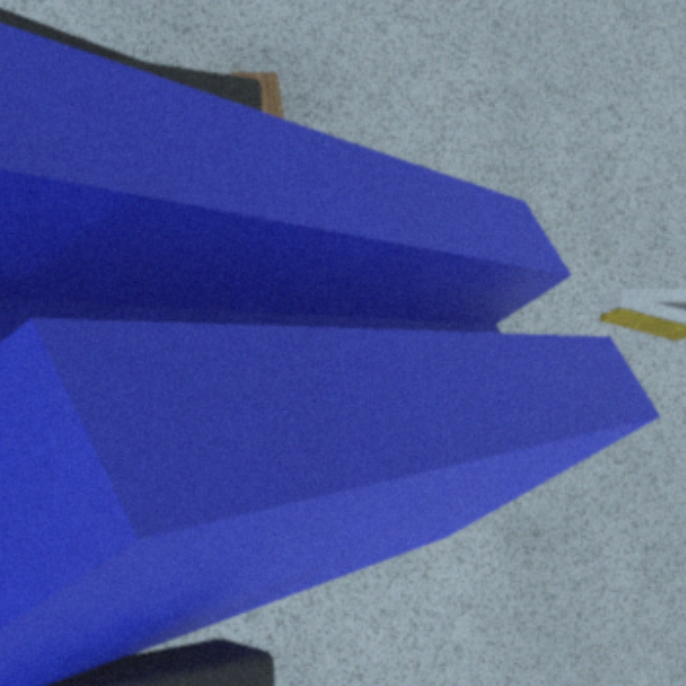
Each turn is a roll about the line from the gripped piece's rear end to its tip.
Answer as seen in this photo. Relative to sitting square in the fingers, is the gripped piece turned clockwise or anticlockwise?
anticlockwise
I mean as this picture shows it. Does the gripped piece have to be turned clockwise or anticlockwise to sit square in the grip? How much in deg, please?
30.3° clockwise
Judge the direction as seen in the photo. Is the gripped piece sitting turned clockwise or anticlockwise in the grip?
anticlockwise
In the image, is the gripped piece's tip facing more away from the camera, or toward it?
away
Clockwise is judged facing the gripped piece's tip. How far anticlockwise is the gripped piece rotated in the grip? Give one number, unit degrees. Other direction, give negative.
-30.3
